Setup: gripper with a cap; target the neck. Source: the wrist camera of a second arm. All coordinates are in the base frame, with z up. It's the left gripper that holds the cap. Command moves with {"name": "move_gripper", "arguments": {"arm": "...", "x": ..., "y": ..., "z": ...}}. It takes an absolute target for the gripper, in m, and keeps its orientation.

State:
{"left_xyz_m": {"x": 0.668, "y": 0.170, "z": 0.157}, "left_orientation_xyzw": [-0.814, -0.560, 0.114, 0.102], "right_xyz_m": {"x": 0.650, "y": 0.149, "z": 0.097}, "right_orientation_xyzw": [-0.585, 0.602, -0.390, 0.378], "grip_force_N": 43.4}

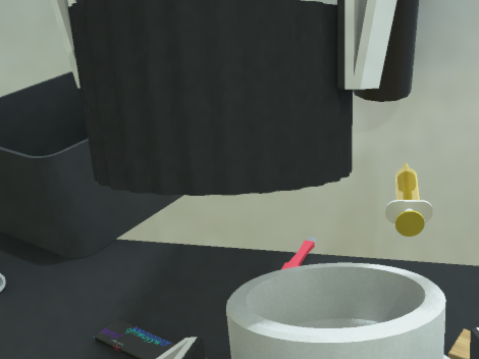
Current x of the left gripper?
0.668
